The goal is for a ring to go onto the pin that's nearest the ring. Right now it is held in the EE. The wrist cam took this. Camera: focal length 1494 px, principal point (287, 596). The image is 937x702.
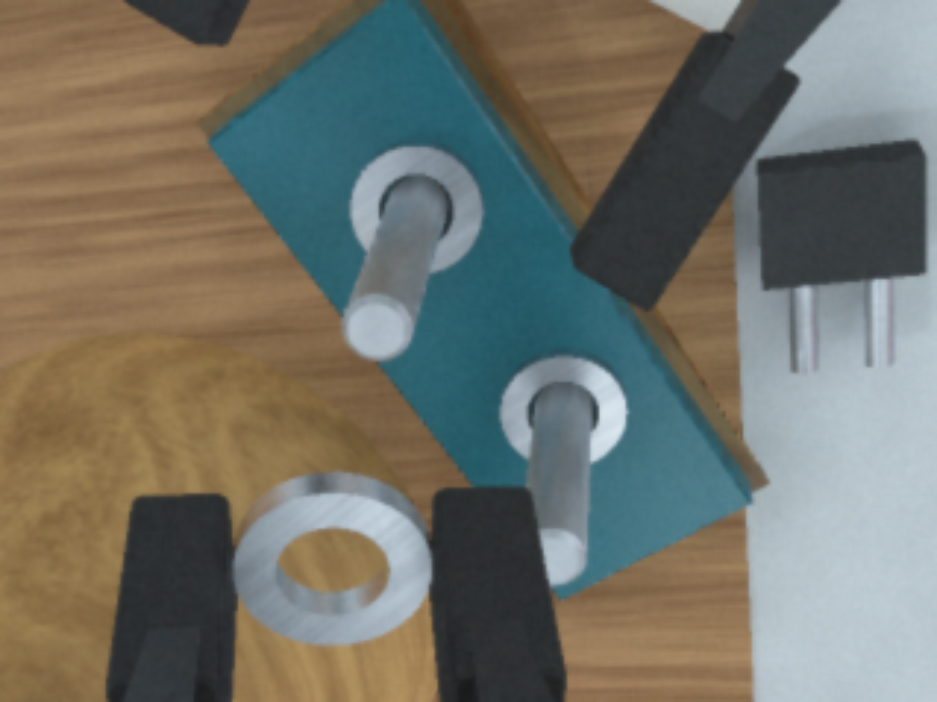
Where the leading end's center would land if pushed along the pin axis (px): (391, 353)
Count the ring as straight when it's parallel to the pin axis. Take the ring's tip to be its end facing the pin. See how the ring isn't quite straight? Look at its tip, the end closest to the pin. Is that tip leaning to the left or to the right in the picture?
Left
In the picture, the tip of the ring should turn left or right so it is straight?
right
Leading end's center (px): (331, 549)
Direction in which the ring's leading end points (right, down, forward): [0.01, -0.66, 0.75]
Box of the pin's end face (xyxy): [347, 303, 404, 357]
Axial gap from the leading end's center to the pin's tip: 5.18 cm
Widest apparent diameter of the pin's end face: 57 px
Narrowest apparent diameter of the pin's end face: 53 px
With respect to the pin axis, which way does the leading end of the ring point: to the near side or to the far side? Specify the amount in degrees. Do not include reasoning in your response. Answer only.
4 degrees to the near side
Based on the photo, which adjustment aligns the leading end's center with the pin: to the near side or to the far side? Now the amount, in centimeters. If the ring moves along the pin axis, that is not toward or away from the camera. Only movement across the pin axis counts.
0.25 cm to the near side
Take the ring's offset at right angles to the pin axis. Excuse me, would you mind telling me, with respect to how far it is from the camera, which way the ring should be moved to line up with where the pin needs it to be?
Nearer the camera
